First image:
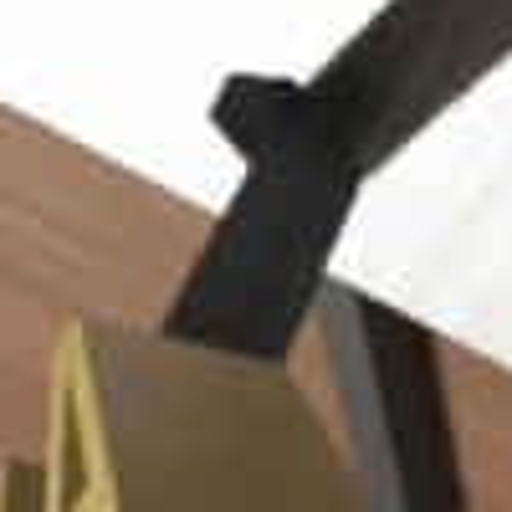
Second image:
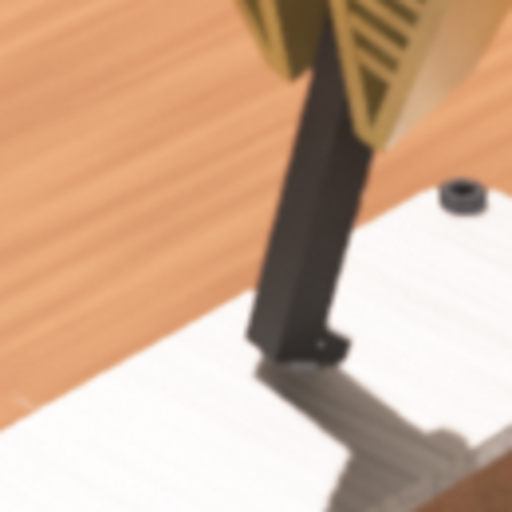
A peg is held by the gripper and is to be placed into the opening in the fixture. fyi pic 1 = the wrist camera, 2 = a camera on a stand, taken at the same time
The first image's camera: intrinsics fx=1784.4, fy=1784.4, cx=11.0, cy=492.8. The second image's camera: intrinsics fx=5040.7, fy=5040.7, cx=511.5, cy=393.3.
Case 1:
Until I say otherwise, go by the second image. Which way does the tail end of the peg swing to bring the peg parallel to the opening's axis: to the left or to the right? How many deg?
left, 10 degrees

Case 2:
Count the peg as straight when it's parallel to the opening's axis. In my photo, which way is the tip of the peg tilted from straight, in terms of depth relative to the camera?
Away from the camera

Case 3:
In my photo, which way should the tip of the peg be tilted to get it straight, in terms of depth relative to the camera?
Toward the camera

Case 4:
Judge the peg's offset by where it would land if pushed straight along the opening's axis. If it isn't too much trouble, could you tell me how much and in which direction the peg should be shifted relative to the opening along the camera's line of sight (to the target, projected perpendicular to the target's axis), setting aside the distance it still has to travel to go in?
2.8 mm away from the camera

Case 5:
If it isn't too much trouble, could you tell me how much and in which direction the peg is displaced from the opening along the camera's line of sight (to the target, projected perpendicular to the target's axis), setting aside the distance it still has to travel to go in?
2.8 mm toward the camera
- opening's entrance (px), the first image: x=269, y=122
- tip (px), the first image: x=306, y=170
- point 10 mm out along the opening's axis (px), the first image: x=218, y=218
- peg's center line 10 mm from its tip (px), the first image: x=269, y=246
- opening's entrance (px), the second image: x=309, y=345
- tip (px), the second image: x=283, y=339
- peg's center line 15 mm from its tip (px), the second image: x=315, y=220
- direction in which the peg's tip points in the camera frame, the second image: [-0.22, 0.73, 0.65]
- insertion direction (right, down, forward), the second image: [-0.04, 0.84, 0.55]
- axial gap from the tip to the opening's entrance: 2.4 mm
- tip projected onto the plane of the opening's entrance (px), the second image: x=283, y=360
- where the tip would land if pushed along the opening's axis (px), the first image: x=317, y=147
